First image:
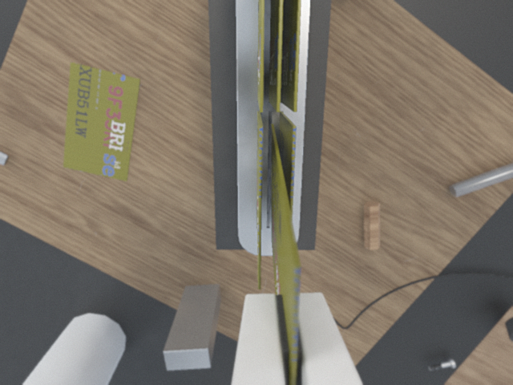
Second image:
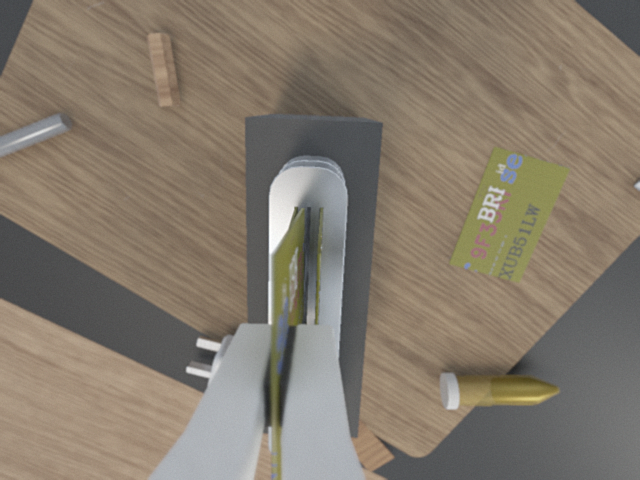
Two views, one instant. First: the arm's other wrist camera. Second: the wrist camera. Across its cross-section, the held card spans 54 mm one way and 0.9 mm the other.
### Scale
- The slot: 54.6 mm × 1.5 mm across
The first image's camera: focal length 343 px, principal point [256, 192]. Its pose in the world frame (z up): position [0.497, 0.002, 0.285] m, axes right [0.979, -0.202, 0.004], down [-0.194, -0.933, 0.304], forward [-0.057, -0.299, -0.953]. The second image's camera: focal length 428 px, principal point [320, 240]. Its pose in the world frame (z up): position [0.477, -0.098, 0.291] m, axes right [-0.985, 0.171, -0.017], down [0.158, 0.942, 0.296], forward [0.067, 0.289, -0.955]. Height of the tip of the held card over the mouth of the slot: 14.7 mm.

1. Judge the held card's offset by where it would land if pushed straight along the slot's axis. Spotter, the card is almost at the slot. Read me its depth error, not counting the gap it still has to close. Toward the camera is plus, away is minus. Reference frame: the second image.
+2.6 mm

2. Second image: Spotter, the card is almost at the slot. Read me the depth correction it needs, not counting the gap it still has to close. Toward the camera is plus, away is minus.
-2.6 mm

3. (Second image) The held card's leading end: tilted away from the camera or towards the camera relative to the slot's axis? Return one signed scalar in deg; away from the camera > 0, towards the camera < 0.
8

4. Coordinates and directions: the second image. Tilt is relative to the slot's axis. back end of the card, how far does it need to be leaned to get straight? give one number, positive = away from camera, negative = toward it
+8°

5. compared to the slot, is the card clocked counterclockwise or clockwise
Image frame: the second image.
counterclockwise

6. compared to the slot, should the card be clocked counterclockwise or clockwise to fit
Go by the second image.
clockwise
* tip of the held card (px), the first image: [272, 187]
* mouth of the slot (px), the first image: [269, 172]
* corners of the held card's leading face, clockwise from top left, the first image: [271, 127], [273, 127], [273, 239], [271, 239]
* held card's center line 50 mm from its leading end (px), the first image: [280, 262]
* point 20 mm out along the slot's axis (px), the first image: [271, 185]
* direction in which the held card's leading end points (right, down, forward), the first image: [0.00, -0.44, 0.90]
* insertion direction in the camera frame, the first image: [0.00, -0.30, 0.95]
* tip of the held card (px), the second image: [302, 283]
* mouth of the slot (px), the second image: [306, 274]
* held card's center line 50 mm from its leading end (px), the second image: [291, 335]
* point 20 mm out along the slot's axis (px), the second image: [303, 296]
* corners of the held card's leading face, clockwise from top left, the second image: [301, 211], [304, 211], [303, 351], [301, 350]
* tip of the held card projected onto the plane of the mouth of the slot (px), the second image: [304, 268]
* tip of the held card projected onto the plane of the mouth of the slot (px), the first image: [270, 178]

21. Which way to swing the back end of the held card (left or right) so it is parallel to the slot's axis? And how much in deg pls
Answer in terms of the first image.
right, 1°

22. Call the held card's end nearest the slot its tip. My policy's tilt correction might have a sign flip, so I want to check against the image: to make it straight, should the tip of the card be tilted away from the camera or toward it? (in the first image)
The tip should be tilted away from the camera.

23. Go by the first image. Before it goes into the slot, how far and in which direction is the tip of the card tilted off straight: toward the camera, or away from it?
8° toward the camera

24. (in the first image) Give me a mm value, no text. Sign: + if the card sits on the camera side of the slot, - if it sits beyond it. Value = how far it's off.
-2.8

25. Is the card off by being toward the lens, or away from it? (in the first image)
Away from the lens, 2.8 mm.
